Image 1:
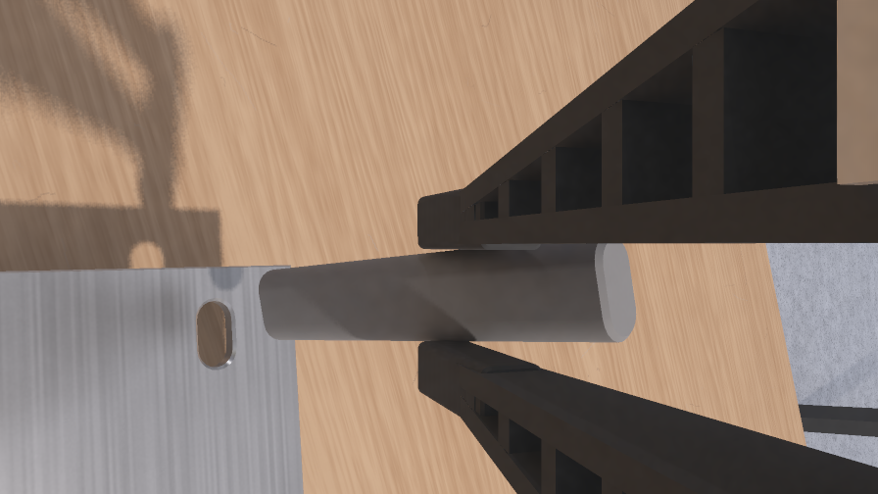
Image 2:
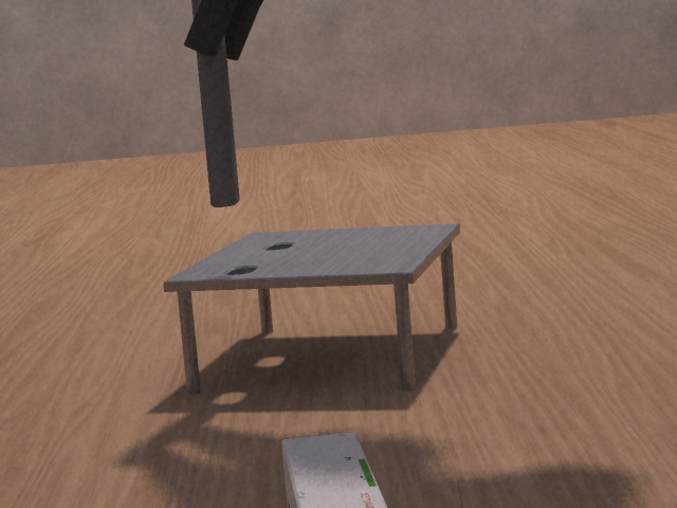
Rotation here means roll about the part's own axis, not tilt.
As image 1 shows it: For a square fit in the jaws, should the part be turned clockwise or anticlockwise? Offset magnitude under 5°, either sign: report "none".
clockwise

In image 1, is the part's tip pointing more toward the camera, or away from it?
away

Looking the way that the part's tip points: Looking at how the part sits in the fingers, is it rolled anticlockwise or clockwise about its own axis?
anticlockwise

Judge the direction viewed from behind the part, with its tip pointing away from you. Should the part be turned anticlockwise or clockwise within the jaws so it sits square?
clockwise
